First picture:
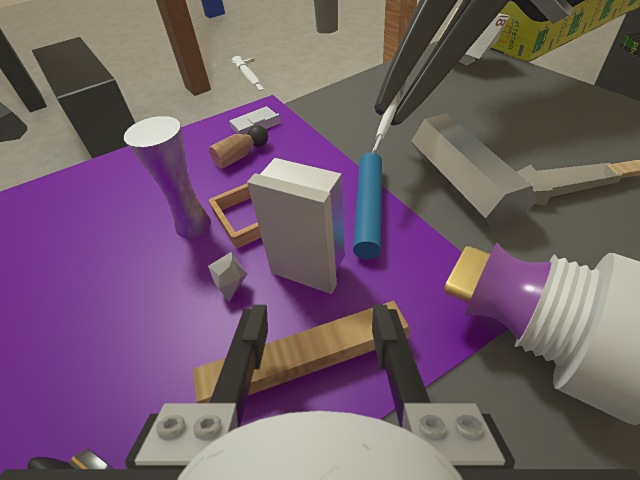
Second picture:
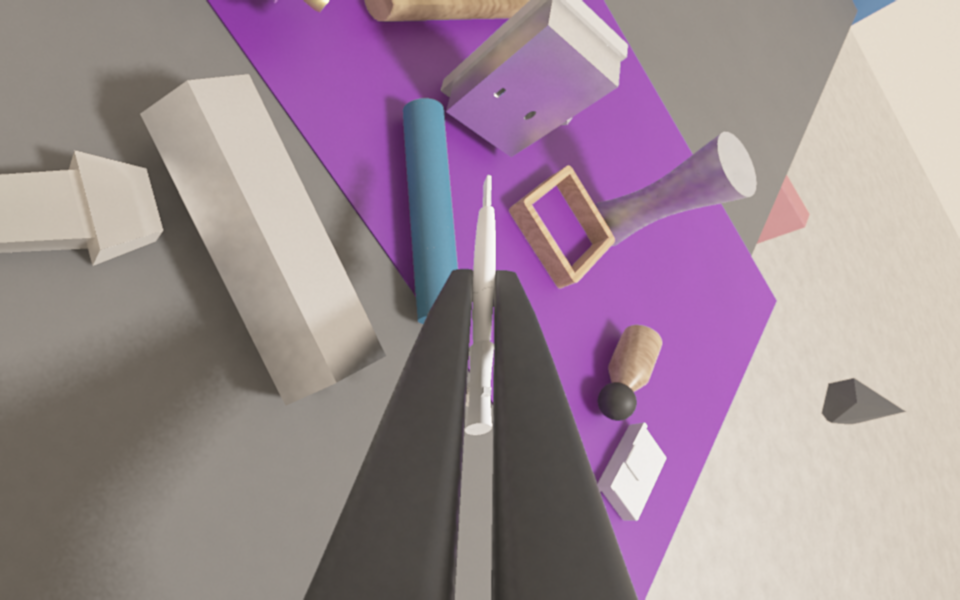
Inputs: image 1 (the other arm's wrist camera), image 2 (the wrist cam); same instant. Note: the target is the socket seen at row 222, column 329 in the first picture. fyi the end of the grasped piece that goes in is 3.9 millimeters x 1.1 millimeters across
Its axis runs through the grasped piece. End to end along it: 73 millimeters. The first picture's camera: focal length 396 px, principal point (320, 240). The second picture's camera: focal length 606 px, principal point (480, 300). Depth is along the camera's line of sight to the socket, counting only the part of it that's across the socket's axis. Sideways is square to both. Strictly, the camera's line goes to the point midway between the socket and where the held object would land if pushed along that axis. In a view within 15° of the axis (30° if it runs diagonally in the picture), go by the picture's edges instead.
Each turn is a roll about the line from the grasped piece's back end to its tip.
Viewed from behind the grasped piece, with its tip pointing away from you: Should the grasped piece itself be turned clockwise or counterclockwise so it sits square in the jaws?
counterclockwise
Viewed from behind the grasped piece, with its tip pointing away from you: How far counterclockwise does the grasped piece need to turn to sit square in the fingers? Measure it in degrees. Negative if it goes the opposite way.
+16
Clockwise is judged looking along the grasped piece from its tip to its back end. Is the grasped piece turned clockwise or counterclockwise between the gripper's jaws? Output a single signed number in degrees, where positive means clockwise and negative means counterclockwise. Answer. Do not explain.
-16
